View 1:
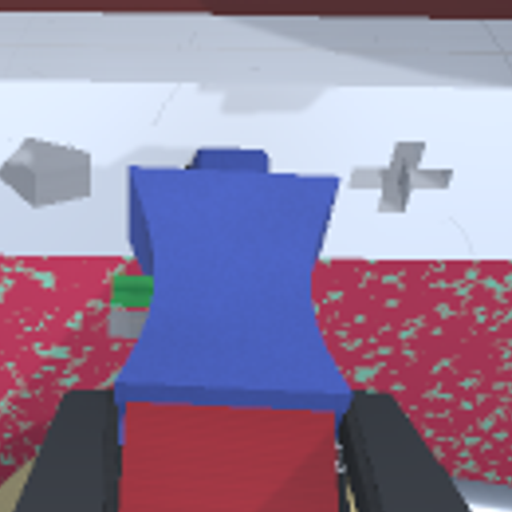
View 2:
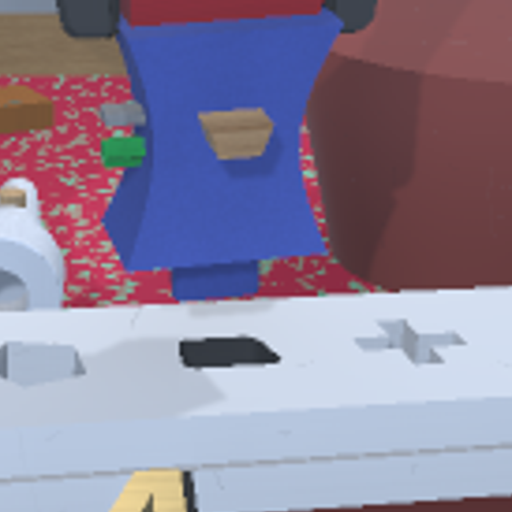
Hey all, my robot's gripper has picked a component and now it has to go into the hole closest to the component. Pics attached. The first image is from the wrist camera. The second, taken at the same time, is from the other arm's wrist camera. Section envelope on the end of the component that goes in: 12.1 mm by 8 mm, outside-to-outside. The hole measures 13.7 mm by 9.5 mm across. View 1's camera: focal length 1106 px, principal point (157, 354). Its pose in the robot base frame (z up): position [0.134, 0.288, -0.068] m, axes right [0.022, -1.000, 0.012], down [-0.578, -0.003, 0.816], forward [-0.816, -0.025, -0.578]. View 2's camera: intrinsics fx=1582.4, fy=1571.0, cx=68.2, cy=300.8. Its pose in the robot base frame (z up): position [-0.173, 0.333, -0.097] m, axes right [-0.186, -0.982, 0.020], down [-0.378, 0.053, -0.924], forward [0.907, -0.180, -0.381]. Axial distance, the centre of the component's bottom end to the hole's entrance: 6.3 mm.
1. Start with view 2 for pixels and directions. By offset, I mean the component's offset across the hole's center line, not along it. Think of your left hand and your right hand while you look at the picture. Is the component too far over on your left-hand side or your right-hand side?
It's too far over on the left-hand side.
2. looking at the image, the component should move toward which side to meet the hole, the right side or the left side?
the right side
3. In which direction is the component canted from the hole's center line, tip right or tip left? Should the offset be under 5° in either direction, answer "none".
none
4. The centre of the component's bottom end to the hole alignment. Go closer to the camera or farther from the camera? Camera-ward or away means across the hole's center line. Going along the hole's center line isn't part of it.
Closer
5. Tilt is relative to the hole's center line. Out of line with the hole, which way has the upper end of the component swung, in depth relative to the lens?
Toward the lens
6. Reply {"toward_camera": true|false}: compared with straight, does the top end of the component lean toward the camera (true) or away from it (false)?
{"toward_camera": true}
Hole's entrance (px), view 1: (224, 176)
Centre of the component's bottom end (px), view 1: (230, 166)
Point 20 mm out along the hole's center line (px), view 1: (231, 280)
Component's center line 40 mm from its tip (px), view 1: (227, 422)
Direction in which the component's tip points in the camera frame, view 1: [0.04, -0.86, 0.50]
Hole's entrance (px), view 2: (225, 351)
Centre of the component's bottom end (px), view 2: (210, 286)
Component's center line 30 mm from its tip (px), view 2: (216, 83)
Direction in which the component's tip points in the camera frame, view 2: [0.01, 0.88, 0.47]
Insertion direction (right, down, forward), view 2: [-0.02, 0.92, 0.38]
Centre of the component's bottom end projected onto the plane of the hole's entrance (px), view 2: (207, 327)
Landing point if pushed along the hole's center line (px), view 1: (228, 134)
